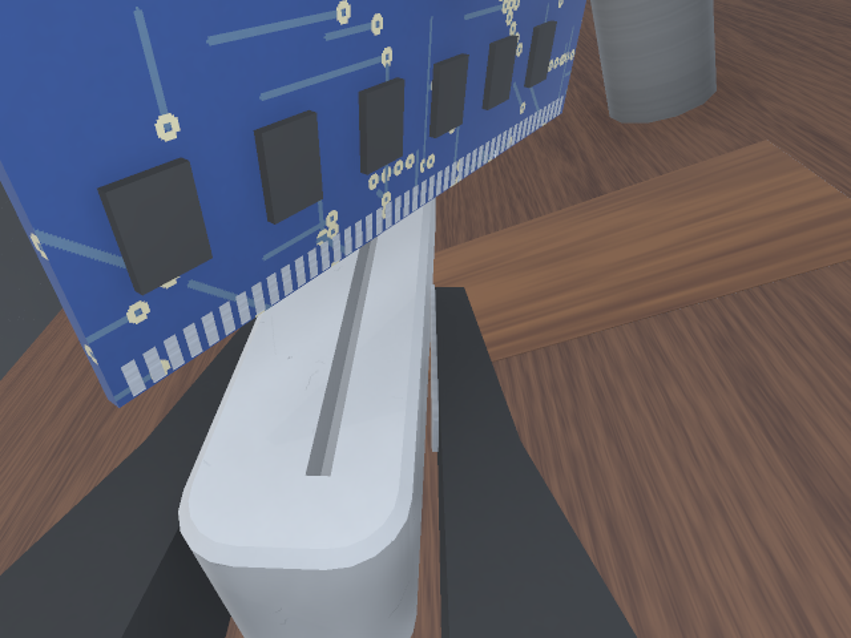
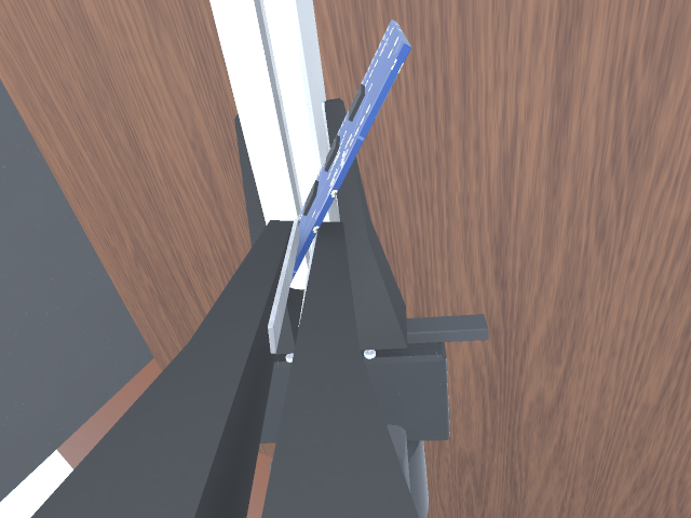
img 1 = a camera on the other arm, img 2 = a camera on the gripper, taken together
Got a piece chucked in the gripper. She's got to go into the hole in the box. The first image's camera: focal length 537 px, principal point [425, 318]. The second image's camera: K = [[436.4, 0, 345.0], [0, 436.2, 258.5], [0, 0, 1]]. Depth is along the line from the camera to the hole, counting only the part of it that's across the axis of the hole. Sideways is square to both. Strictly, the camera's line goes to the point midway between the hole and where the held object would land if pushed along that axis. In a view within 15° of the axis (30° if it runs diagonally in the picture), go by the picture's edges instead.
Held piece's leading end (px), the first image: [425, 200]
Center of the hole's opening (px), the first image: [373, 222]
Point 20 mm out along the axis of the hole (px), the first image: [363, 99]
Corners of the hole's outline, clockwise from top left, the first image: [390, 118], [401, 118], [333, 462], [308, 461]
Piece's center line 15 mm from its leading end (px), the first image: [432, 92]
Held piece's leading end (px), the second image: [316, 183]
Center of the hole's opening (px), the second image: [287, 149]
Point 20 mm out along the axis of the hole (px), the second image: [273, 176]
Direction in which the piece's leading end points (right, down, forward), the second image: [0.03, -0.57, 0.82]
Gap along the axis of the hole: 0.0086 m
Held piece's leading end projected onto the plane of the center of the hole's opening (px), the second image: [320, 171]
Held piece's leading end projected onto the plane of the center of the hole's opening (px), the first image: [426, 250]

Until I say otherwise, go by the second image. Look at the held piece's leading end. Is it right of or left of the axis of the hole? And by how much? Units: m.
Right, 0.0119 m

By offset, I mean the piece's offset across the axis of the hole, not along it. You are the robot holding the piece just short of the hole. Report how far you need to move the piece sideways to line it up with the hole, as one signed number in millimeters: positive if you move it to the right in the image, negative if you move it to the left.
-11.9 mm

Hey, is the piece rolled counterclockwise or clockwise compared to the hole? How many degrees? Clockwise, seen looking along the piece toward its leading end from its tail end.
Clockwise, 32°

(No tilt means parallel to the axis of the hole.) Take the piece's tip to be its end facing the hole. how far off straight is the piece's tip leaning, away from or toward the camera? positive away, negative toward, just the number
+2°

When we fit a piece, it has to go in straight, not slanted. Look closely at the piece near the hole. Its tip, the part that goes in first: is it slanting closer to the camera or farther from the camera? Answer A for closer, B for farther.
B

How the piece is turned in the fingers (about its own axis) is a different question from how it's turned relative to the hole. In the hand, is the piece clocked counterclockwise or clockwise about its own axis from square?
Clockwise

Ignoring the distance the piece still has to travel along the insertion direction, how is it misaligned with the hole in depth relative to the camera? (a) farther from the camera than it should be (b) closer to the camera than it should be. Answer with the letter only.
a

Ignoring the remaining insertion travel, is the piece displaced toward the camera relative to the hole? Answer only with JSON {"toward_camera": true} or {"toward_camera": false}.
{"toward_camera": false}

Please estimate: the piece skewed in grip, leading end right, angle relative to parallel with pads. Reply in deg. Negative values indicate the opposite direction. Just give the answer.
0
